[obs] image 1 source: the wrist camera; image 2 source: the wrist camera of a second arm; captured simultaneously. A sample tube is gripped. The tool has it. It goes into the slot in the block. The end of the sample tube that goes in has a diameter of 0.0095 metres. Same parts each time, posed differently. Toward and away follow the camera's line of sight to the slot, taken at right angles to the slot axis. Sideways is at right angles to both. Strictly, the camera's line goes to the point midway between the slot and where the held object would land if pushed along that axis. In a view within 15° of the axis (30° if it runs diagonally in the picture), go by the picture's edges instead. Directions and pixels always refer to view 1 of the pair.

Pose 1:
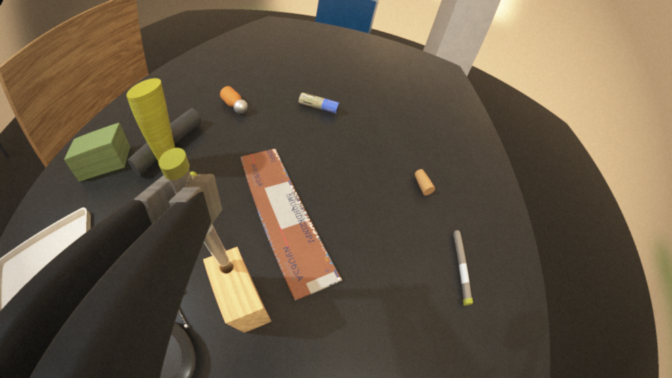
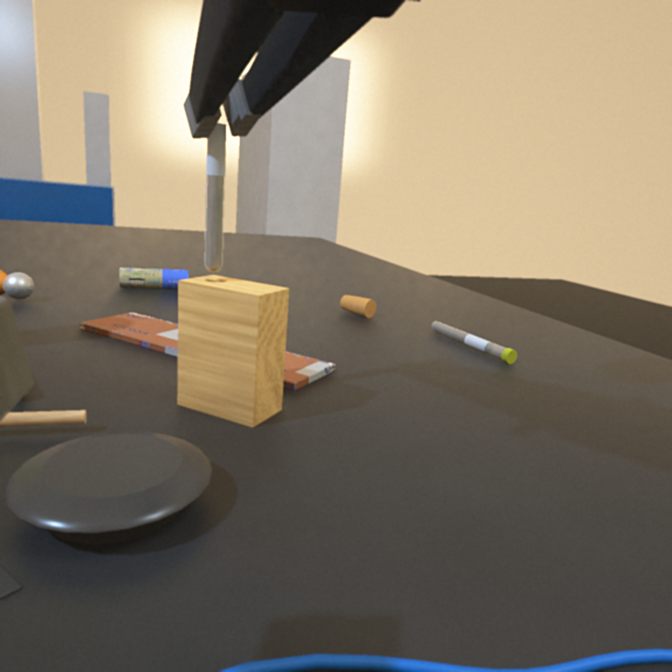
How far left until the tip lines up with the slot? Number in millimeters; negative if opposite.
-0.7
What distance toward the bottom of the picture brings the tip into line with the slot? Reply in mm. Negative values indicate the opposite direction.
+1.6
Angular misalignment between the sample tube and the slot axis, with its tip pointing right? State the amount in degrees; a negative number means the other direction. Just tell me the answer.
0
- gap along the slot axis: 4.2 mm

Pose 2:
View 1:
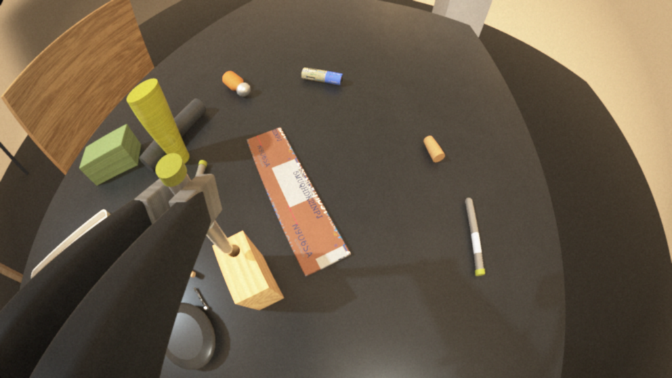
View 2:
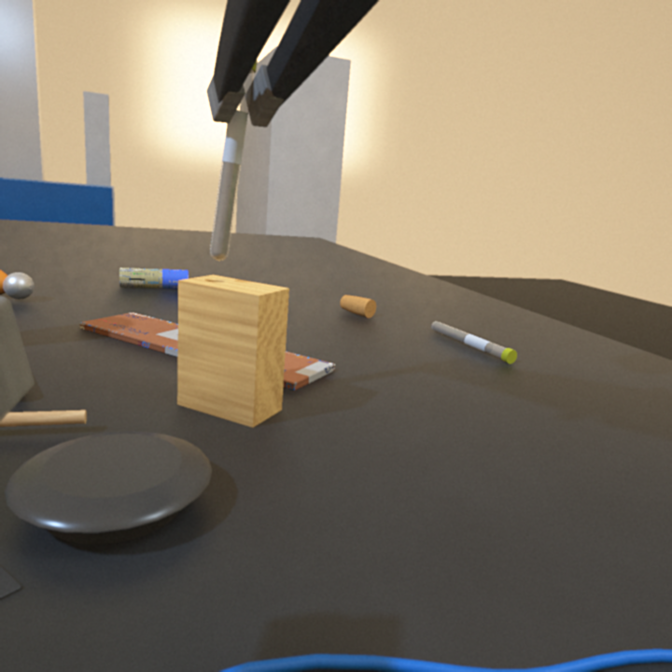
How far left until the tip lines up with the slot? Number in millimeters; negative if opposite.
-0.1
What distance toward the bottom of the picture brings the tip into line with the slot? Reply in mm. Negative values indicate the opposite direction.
-3.1
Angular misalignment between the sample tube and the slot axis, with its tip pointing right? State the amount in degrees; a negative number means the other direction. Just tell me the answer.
-7
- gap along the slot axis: 11.1 mm

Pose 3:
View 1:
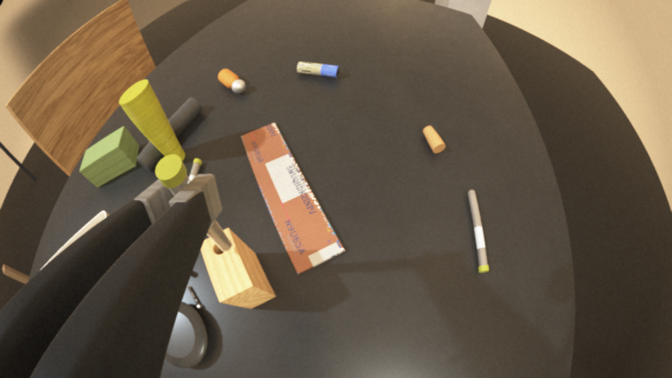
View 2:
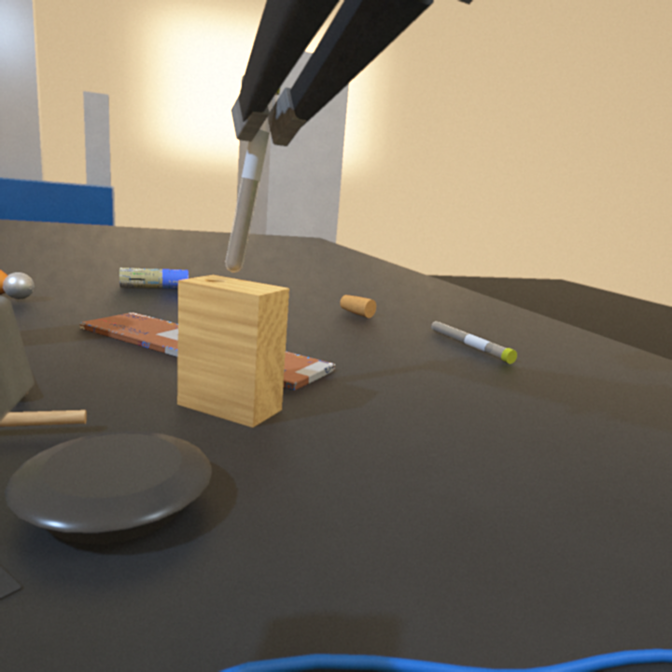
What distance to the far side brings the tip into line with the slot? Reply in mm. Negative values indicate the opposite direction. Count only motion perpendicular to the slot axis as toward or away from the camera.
+8.3
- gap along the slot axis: 4.5 mm

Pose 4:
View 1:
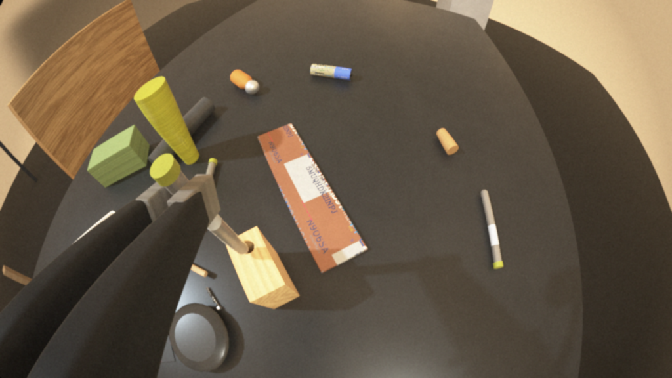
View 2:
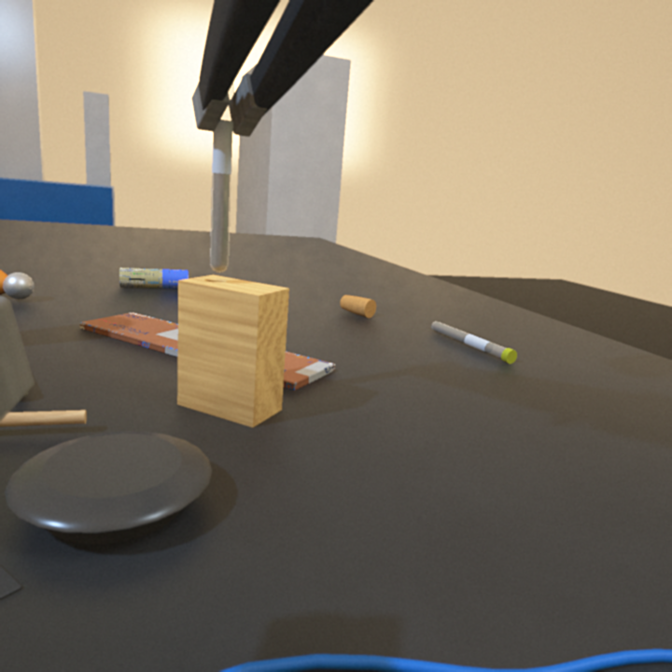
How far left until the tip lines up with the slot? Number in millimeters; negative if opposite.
-0.1
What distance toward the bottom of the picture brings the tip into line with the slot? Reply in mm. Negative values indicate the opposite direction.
-4.9
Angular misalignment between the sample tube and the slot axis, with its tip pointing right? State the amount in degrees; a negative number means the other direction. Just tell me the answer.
0
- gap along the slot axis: 5.3 mm
